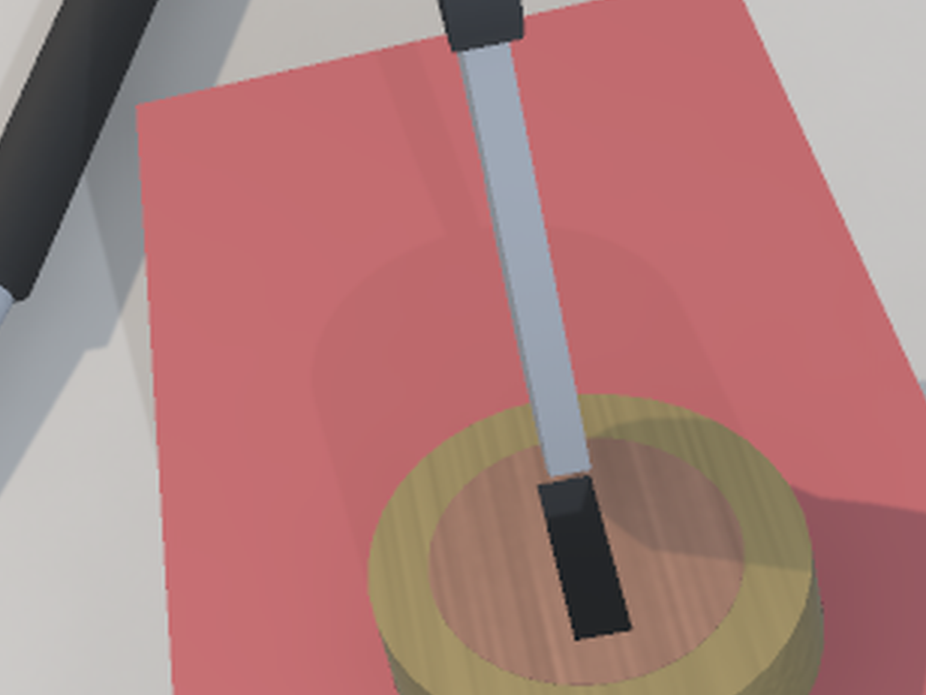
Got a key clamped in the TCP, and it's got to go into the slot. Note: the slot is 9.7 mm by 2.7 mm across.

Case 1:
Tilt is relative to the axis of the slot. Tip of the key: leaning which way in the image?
Left
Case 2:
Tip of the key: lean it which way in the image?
Right
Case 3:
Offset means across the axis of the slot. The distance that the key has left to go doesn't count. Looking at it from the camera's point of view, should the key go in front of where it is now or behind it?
front
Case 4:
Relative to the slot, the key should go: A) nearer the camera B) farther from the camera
A
